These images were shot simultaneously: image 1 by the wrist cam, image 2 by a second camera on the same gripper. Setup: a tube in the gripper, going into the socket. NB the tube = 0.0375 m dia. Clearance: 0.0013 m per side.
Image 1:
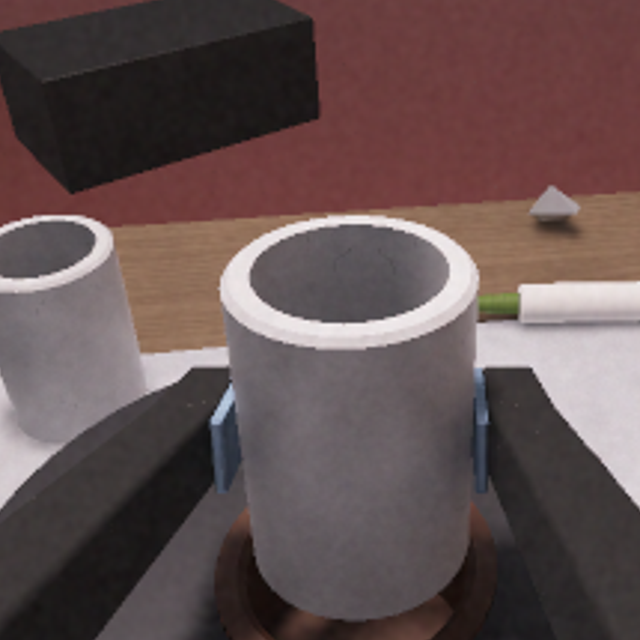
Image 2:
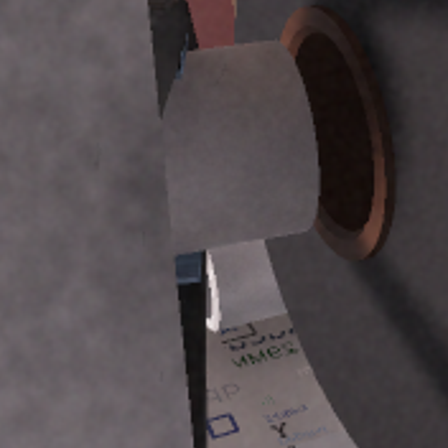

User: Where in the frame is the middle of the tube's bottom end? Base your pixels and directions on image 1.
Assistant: (362, 532)
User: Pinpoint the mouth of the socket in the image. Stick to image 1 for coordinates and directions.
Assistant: (357, 560)
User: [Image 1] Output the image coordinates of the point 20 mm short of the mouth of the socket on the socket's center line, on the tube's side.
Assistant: (351, 482)
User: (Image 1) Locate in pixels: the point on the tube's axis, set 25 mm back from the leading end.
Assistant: (357, 420)
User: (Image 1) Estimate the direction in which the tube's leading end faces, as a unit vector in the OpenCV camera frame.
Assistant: [-0.01, 0.85, 0.52]
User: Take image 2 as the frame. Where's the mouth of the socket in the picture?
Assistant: (323, 132)
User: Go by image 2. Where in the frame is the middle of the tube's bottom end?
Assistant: (286, 134)
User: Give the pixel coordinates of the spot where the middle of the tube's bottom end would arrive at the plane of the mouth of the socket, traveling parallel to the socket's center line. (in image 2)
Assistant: (323, 127)
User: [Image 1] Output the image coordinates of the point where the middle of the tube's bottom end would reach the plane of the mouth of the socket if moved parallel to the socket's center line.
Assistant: (364, 562)
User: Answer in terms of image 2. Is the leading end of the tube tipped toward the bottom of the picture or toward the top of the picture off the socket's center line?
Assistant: down
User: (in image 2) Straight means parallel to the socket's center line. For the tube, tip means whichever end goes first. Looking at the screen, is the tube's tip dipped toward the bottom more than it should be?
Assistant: Yes
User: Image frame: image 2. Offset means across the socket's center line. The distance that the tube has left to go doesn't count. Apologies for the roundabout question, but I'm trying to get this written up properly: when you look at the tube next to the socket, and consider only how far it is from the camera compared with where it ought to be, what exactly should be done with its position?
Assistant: Move it farther from the camera
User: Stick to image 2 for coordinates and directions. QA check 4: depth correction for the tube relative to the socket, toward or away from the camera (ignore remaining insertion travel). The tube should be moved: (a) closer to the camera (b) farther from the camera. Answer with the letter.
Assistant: b
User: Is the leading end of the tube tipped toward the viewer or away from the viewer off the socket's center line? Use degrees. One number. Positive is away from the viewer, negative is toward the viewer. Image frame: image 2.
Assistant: -3
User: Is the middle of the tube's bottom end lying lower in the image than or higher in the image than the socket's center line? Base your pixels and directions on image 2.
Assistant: higher
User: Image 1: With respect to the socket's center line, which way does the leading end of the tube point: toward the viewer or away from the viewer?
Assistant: toward
